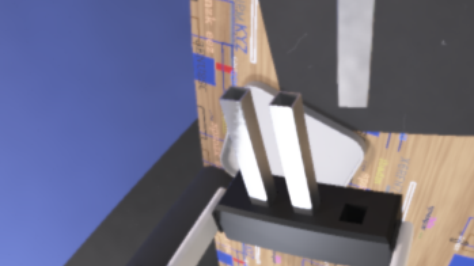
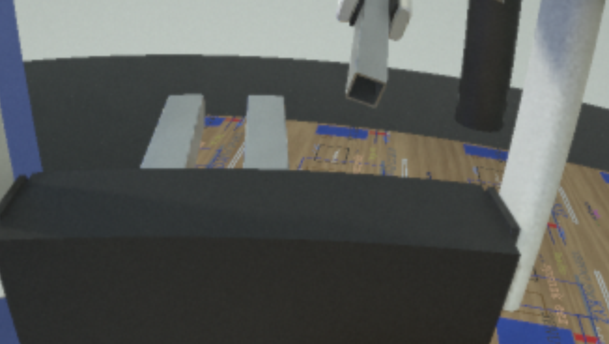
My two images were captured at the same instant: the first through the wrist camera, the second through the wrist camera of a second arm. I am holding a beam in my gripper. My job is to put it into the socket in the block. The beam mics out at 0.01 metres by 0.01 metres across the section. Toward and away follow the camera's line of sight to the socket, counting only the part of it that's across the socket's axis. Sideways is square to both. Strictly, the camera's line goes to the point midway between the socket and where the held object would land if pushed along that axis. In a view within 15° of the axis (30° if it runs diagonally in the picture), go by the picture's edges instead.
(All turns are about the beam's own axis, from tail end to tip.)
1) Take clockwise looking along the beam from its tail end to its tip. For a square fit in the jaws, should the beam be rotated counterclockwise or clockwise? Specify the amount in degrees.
0.0°
